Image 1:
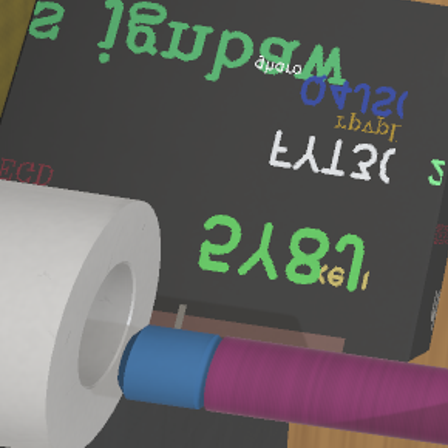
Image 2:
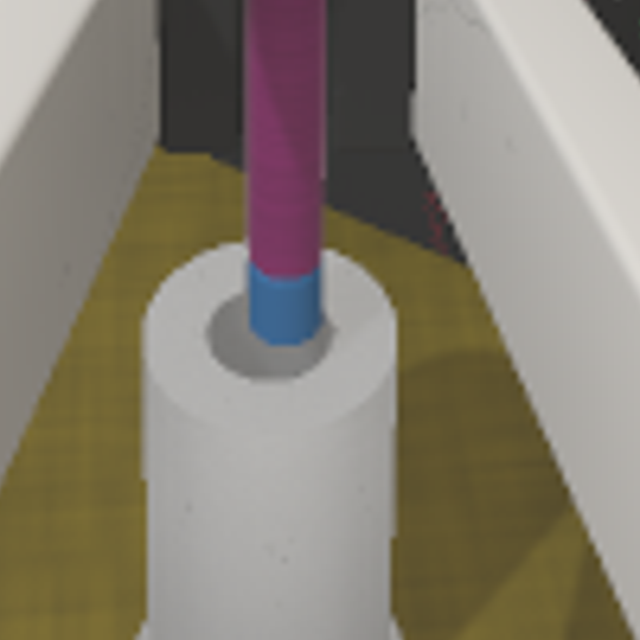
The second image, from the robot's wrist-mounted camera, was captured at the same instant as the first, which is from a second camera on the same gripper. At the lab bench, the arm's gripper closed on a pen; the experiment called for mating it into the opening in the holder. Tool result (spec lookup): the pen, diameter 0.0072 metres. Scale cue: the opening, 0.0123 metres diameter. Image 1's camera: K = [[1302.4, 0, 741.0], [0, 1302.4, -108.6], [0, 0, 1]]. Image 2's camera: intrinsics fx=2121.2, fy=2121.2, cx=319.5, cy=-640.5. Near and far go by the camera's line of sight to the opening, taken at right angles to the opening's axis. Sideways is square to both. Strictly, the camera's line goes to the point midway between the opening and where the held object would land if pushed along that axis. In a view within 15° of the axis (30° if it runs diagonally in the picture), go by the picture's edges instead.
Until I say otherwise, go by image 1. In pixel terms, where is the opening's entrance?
(108, 324)
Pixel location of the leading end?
(129, 360)
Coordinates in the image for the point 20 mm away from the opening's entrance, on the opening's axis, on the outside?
(301, 352)
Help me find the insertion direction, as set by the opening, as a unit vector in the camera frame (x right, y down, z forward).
[-0.99, -0.16, -0.05]
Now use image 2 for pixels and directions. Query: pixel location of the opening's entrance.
(270, 331)
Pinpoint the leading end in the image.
(285, 325)
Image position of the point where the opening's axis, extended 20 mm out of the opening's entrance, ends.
(270, 164)
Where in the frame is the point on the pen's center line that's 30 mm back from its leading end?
(287, 66)
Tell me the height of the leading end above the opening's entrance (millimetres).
3.7 mm
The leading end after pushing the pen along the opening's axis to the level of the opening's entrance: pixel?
(285, 355)
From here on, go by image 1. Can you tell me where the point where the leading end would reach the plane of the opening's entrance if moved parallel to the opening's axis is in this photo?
(92, 354)
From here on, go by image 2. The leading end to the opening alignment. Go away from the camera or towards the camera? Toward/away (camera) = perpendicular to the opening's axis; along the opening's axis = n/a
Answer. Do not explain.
away
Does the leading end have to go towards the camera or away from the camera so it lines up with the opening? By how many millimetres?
away, 3.2 mm
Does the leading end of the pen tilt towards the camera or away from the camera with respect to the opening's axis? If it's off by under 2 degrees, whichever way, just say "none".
none
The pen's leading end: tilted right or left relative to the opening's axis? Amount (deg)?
0.0 degrees
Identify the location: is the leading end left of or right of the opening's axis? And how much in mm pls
right, 1.5 mm
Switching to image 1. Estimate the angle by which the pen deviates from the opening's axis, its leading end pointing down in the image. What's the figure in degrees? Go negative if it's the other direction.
0.0
